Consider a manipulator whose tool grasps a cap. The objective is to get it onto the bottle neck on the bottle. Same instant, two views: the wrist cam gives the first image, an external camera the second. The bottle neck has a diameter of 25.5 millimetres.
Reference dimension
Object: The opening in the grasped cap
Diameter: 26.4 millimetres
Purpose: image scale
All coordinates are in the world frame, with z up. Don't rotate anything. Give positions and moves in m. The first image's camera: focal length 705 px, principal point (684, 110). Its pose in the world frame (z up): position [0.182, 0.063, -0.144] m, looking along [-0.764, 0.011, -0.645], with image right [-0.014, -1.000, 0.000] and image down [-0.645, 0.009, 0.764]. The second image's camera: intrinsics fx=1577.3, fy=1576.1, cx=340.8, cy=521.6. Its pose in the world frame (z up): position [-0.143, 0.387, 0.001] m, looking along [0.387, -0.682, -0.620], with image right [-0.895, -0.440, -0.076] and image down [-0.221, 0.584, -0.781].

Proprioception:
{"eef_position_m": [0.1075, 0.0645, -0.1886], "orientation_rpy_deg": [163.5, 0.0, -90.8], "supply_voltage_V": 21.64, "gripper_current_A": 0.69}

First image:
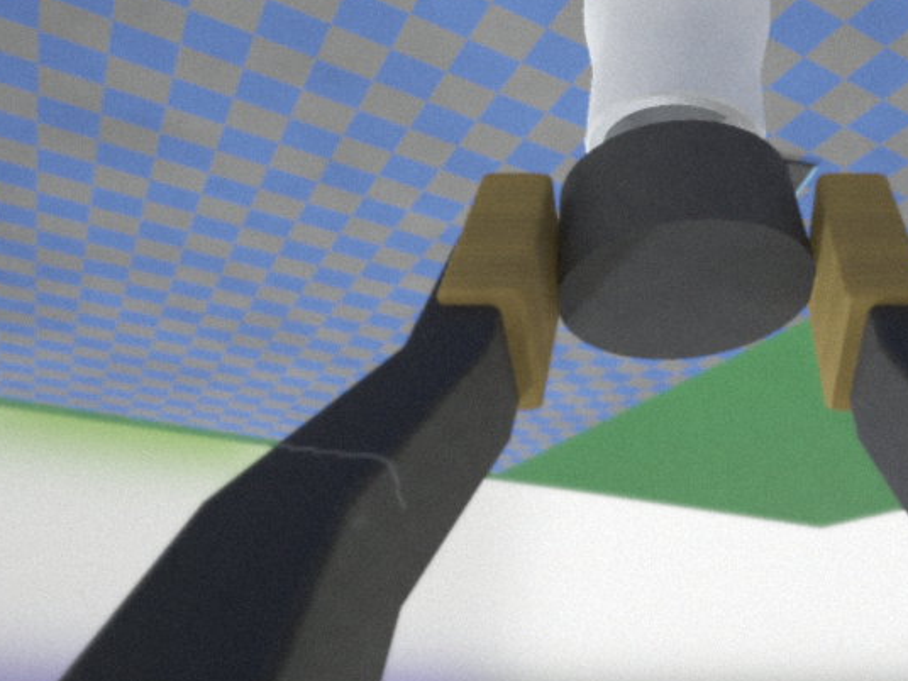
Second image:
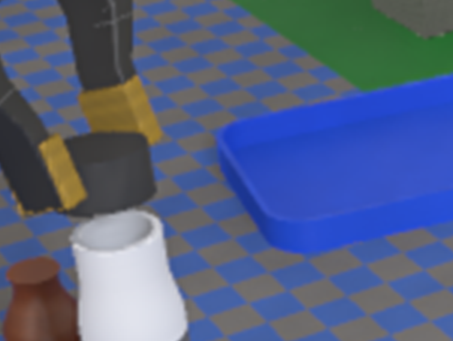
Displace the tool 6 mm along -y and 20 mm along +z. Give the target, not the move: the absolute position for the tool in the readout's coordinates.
[0.1075, 0.0585, -0.1686]
